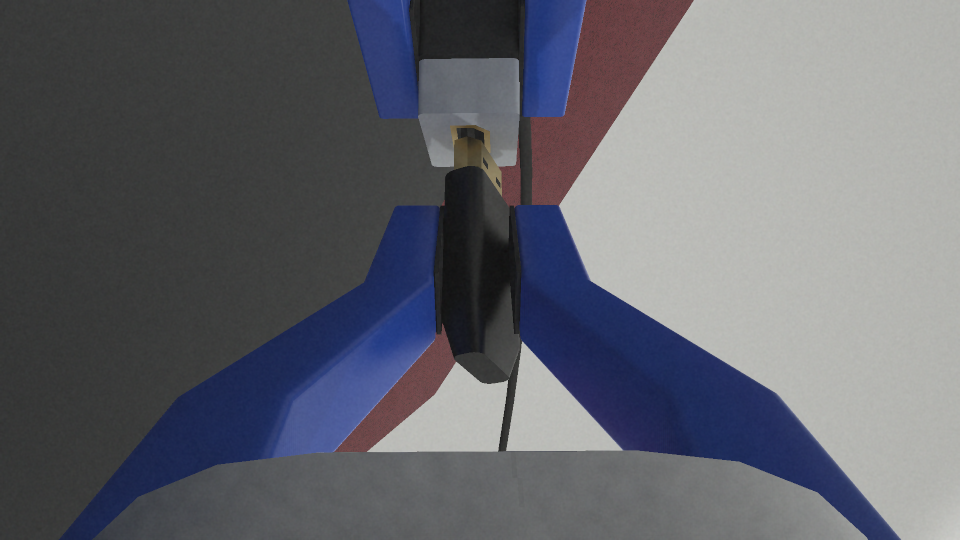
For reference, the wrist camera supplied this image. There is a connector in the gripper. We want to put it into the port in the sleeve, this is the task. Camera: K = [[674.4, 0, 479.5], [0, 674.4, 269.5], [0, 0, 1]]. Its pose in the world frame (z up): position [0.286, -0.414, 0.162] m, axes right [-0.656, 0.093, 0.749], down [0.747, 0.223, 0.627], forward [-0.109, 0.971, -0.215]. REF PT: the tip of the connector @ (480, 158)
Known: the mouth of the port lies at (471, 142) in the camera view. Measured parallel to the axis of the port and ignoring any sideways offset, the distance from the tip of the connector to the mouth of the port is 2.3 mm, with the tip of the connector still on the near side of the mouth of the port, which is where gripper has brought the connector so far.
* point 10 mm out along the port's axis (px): (471, 193)
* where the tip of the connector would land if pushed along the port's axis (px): (480, 147)
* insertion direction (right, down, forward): [0.00, -0.98, 0.19]
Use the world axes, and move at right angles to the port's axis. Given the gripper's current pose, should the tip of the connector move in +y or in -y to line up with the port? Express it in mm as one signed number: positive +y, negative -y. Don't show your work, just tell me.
-2.5
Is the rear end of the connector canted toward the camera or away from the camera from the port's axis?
toward
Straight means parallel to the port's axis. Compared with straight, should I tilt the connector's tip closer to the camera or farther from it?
Closer to the camera.
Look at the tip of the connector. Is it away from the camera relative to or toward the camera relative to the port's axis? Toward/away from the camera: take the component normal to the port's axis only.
away
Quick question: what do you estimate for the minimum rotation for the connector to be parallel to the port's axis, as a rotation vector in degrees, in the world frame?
[-13, 2, 15]
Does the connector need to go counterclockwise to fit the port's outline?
No
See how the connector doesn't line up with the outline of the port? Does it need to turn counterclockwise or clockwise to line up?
clockwise
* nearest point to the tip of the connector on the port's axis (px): (471, 154)
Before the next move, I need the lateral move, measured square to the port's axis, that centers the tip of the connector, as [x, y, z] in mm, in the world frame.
[1.1, -2.5, -1.1]
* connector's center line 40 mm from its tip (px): (482, 349)
